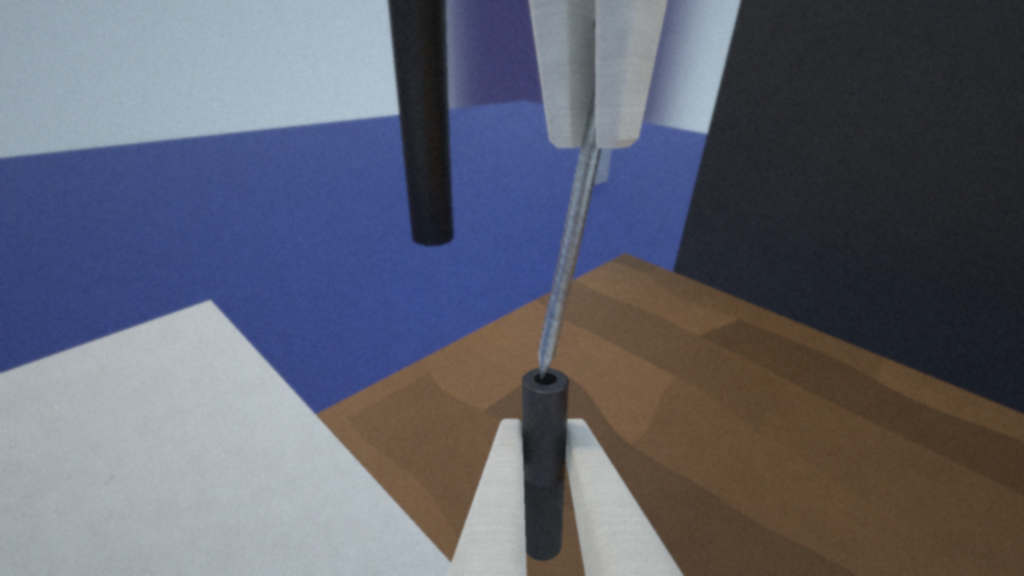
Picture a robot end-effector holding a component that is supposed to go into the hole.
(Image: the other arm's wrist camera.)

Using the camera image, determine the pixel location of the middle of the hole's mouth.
[545, 378]
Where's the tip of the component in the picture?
[541, 378]
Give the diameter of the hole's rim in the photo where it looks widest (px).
24
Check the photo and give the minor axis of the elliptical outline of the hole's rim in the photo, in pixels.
13
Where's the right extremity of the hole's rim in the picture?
[557, 379]
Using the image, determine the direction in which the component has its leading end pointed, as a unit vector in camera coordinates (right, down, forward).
[-0.18, 0.96, 0.22]
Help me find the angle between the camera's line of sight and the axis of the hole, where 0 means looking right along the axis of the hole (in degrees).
58.5
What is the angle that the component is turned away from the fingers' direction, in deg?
14.1
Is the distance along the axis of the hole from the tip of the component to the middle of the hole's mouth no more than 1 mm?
Yes
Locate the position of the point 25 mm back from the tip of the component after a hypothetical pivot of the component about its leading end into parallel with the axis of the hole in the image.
[543, 280]
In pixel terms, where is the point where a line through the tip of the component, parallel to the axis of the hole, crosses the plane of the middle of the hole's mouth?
[541, 380]
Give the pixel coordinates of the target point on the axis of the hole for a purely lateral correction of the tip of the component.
[545, 376]
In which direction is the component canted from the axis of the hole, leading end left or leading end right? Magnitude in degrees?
10.2° left
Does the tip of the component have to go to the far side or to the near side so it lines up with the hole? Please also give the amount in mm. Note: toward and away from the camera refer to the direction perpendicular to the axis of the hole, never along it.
0.9 mm to the far side
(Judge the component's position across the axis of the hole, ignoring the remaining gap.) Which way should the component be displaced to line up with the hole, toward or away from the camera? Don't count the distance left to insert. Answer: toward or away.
away
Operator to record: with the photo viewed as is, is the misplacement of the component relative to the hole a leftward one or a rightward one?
Leftward
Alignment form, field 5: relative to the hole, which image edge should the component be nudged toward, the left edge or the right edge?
Right edge
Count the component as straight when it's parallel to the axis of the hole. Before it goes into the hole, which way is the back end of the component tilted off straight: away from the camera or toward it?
The back end is tilted 6.1° away from the camera.
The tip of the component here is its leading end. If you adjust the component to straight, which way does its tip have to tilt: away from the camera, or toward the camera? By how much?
Away from the camera, 6.1 degrees
